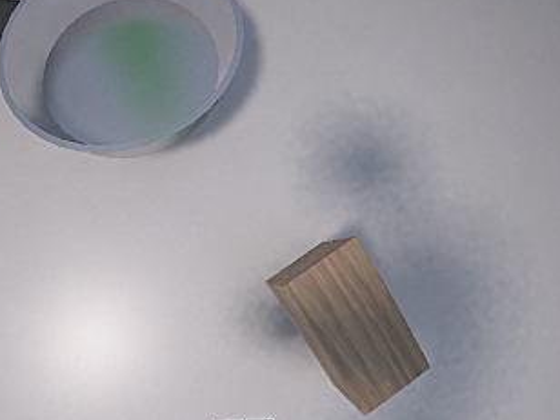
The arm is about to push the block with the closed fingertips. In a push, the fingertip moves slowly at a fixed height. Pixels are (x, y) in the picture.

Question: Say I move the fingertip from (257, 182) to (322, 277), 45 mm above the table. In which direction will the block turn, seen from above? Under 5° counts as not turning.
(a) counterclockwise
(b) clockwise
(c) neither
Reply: c
